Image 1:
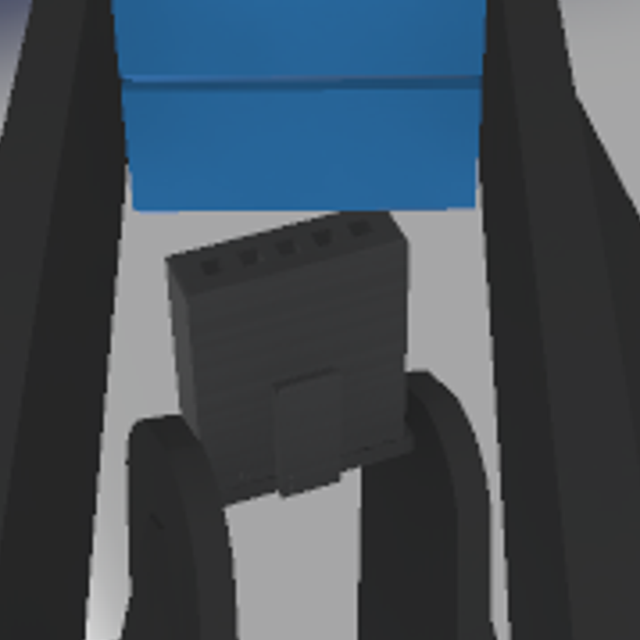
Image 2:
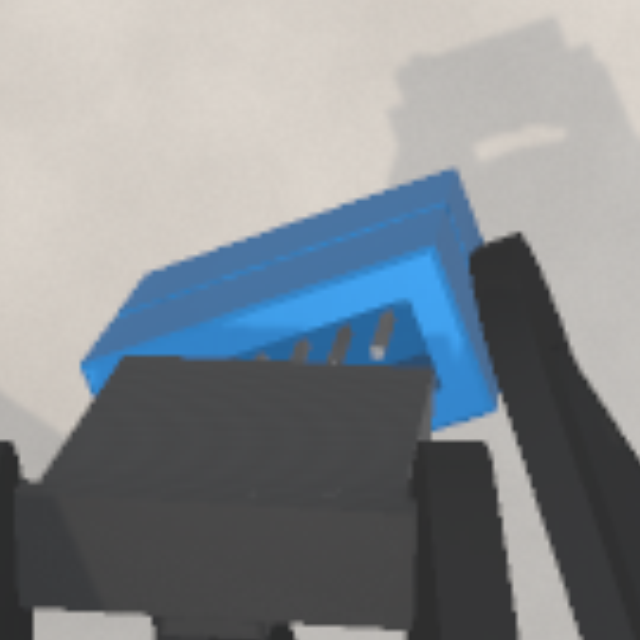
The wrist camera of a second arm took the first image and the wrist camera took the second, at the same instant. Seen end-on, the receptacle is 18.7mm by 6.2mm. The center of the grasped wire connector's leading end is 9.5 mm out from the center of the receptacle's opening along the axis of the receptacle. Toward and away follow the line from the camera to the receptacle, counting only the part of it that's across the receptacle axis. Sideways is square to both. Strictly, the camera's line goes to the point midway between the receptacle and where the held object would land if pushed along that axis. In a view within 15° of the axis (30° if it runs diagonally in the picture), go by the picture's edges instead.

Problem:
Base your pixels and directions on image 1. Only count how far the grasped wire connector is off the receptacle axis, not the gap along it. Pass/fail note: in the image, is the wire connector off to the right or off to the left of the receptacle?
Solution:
Off to the left
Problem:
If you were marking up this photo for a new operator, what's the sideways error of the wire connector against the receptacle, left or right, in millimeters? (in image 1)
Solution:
Left, 1.5 mm
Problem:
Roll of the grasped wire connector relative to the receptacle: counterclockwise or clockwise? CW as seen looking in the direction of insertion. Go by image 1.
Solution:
Clockwise
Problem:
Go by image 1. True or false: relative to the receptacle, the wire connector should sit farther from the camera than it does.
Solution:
False
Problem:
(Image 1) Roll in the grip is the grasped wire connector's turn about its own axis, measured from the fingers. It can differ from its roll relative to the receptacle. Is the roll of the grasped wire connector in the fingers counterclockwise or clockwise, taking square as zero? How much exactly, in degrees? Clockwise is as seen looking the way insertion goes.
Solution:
0 degrees
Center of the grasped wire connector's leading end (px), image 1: (287, 247)
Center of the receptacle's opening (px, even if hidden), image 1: (305, 164)
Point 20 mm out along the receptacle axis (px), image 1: (309, 360)
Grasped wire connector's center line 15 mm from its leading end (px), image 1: (292, 383)
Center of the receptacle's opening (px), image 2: (285, 389)
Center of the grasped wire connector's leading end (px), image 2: (278, 404)
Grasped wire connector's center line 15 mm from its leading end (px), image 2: (239, 494)
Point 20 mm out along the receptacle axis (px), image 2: (236, 502)
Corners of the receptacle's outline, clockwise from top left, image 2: (130, 390), (408, 297), (443, 388), (166, 478)
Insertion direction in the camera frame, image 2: [0.14, -0.41, 0.90]
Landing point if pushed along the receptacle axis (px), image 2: (298, 357)
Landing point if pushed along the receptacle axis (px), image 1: (284, 149)
